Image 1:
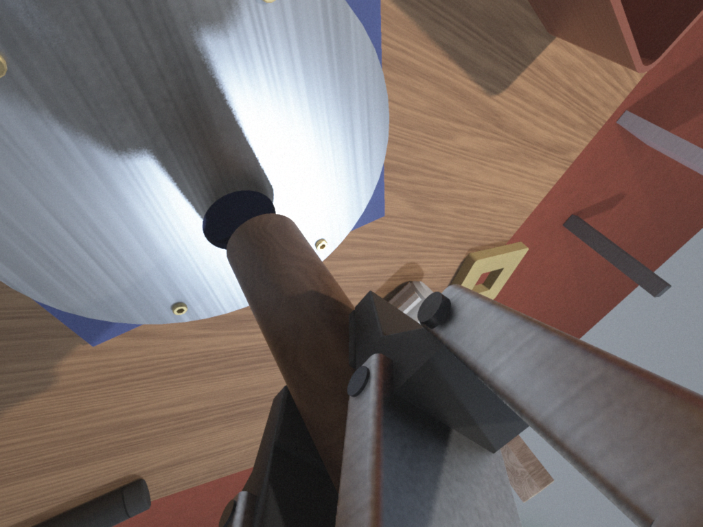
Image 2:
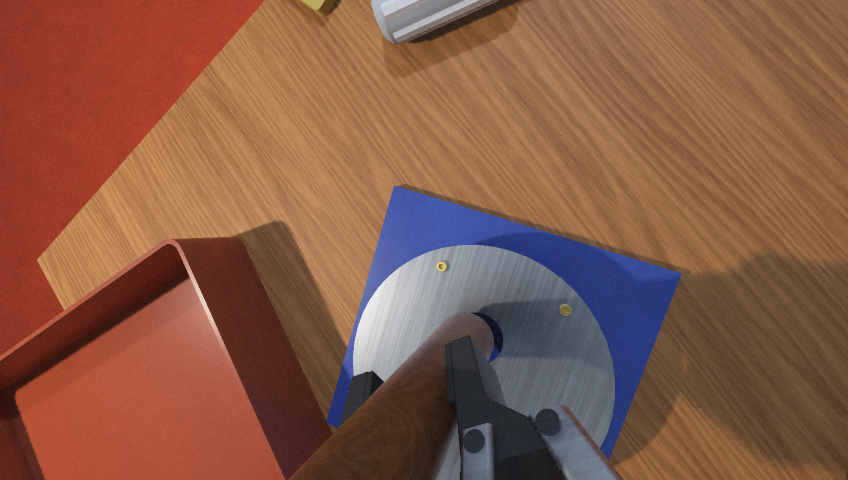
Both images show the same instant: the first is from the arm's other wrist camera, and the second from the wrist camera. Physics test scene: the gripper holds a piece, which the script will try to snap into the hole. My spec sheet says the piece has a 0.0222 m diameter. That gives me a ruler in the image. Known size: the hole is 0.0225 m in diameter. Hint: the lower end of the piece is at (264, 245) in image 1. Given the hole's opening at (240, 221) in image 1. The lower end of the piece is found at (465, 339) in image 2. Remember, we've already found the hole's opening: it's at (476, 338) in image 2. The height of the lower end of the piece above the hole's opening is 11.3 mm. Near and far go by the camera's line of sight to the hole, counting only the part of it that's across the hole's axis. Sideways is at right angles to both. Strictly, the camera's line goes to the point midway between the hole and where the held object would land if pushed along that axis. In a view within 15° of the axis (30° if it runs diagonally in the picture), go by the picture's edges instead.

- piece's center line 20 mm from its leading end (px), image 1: (291, 291)
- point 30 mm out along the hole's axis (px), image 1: (276, 291)
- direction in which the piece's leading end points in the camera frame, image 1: [-0.48, -0.63, 0.61]
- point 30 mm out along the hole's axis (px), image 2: (462, 362)
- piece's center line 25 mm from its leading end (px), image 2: (449, 363)
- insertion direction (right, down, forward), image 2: [0.29, -0.04, 0.96]
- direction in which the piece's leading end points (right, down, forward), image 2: [0.32, -0.08, 0.95]
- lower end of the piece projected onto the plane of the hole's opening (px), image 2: (470, 332)
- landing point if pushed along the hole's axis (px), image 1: (251, 222)

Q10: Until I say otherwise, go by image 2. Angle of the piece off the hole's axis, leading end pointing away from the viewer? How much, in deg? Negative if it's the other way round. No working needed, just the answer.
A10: -3

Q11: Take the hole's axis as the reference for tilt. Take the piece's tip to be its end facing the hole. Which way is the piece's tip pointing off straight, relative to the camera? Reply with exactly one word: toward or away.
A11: toward

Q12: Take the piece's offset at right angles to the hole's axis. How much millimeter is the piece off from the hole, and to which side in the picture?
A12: 3.4 mm to the left

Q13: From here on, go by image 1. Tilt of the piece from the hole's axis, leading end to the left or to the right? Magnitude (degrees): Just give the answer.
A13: 1 deg left

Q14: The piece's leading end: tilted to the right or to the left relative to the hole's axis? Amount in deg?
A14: 1 deg left

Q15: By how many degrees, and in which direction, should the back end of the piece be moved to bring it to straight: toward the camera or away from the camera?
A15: 3°, away from the camera
